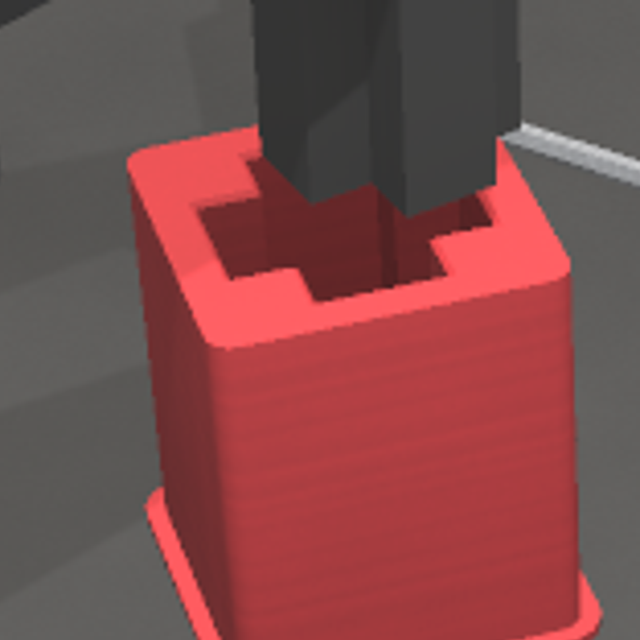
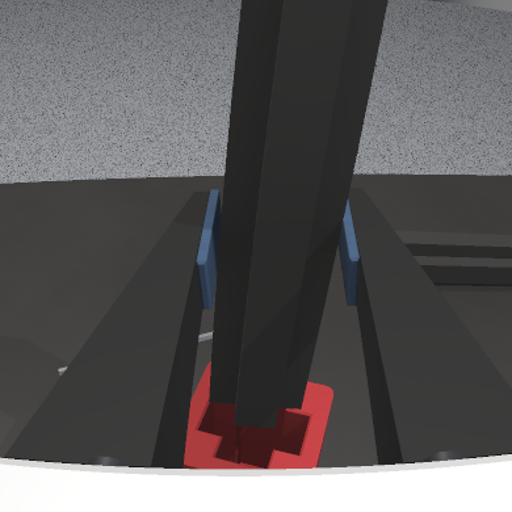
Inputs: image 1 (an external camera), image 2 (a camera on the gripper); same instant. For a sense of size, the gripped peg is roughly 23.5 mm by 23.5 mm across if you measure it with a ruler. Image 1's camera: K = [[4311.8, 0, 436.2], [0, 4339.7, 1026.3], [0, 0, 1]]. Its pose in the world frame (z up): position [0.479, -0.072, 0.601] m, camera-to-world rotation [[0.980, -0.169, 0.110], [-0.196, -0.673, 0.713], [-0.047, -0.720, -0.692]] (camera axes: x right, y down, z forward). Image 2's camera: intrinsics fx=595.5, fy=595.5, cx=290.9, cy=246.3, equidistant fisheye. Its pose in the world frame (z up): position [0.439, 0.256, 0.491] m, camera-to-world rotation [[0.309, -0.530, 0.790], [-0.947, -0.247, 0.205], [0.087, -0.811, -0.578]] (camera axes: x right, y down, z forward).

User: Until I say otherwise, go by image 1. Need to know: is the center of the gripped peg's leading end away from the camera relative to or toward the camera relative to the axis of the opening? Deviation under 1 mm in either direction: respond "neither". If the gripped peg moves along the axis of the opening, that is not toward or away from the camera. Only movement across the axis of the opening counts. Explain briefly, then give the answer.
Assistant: Image 1: leading end at (390, 141), opening at (344, 213)
Image 2: leading end at (255, 391), opening at (254, 422)
Let g be the gap along the axis, d the offset away from image 1's camera, and s the offset to the right in image 1
s ≈ 5.0 mm
In image 1 it looks 6.5 mm out along the axis: 0.84 g + 0.55 d = 6.5
In image 2 it looks -0.4 mm across the axis (right is positive): -0.9 d + 0.43 s = -0.4
Solving: g = 5.9 mm, d = 2.8 mm
Final answer: Away
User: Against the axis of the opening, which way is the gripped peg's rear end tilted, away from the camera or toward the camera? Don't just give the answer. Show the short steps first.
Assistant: If it were straight, the gripped peg would be seen about 58° from end-on
It's seen about 56° from end-on
Its rear end leans 58 - 56 = 2° toward the camera, so its leading end points away from the camera
Final answer: Toward
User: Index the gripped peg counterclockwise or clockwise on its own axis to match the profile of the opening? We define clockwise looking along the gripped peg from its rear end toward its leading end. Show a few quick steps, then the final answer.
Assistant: Across its leading end, its midline runs from (285, 179) to (494, 104)
Matched to the opening, that would run from (274, 163) to (505, 119)
So it's rolled about 14° counterclockwise
Final answer: Clockwise
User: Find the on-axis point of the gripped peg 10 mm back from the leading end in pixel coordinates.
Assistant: (387, 52)
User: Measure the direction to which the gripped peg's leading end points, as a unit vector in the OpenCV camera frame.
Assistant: [0.02, 0.69, 0.72]
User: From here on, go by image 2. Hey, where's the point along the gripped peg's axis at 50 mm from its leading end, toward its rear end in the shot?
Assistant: (278, 231)
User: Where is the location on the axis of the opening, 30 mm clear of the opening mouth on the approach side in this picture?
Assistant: (260, 341)
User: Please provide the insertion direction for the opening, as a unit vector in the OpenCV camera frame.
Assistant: [-0.09, 0.81, 0.58]
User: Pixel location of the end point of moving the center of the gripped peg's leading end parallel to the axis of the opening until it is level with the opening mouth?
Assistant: (254, 405)
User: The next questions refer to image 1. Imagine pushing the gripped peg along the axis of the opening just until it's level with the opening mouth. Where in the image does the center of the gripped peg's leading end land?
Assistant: (394, 193)
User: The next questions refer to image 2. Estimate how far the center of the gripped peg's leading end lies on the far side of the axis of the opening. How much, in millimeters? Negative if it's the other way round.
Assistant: +5.7
